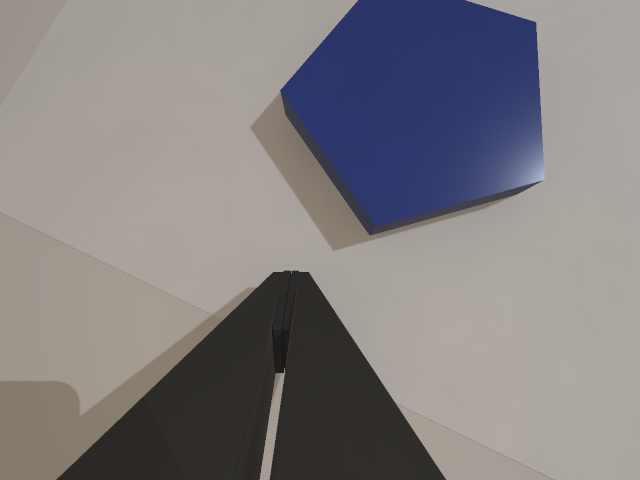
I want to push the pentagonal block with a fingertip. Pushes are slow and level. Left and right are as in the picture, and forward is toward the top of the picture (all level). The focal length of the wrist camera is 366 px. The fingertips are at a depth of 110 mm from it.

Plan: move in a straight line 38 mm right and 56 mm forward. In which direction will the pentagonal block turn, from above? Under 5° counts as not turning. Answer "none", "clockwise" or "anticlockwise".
none
